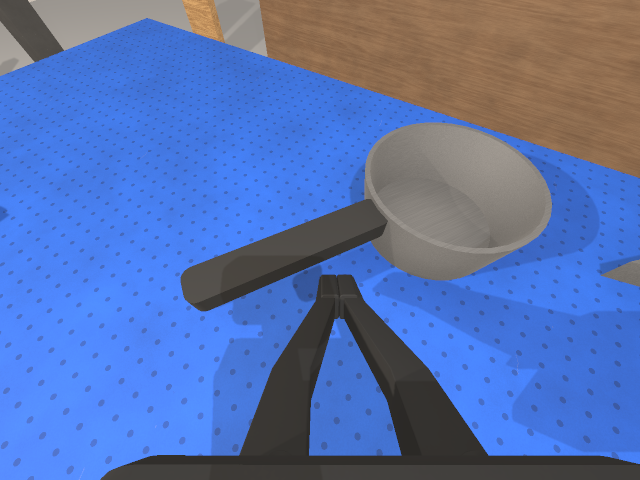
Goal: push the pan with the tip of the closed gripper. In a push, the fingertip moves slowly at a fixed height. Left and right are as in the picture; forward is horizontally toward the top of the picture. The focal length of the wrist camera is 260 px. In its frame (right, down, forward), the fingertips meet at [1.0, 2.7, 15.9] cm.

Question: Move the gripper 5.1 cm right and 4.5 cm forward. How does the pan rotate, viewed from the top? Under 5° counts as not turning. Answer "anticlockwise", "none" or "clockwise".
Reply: none
